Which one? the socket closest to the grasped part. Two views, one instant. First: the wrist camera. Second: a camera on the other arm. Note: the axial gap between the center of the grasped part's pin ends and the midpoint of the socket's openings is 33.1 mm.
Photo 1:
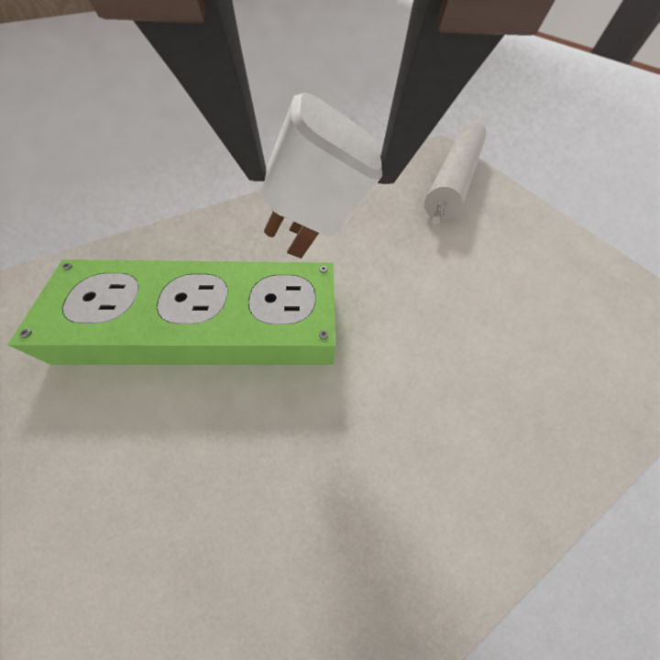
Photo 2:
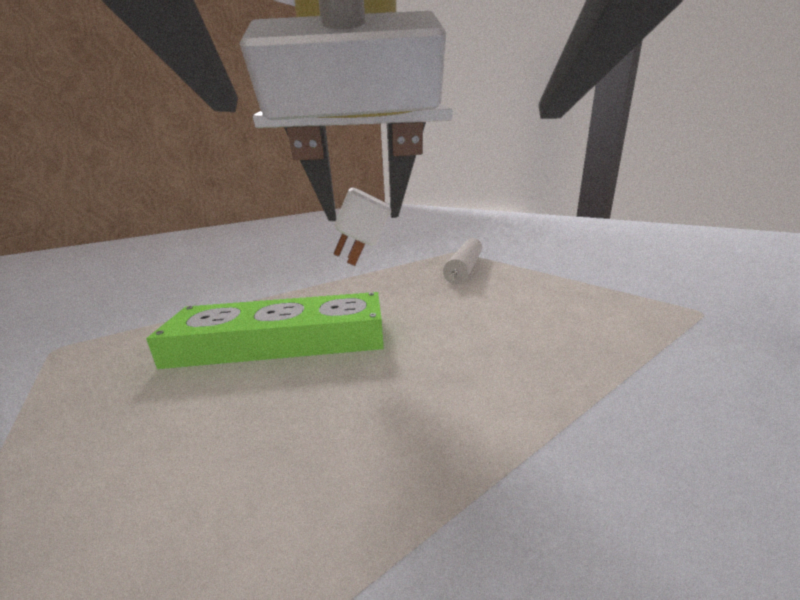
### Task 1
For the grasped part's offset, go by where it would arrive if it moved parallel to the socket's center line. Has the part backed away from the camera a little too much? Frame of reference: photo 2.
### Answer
Yes

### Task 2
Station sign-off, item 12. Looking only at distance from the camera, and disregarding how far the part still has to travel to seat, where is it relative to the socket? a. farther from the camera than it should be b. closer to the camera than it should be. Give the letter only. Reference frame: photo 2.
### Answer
a

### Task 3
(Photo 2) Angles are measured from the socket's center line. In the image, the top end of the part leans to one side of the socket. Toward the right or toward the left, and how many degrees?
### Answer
Toward the right, 28°

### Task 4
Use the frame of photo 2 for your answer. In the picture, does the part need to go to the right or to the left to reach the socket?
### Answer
It needs to go to the left.

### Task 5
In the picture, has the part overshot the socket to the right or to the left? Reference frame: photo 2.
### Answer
It has overshot to the right.
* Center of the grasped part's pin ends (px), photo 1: (283, 239)
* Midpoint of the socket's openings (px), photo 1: (282, 298)
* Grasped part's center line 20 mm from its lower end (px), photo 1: (304, 201)
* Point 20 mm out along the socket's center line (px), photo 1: (276, 270)
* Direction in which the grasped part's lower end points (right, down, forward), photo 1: [-0.50, 0.41, 0.76]
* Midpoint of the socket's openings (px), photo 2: (343, 306)
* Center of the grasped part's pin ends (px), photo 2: (344, 258)
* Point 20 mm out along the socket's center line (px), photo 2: (340, 279)
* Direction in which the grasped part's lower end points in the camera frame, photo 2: [-0.44, 0.84, 0.31]
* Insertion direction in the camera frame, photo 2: [0.04, 0.93, 0.37]
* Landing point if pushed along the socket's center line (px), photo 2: (348, 303)
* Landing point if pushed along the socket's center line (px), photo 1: (290, 290)
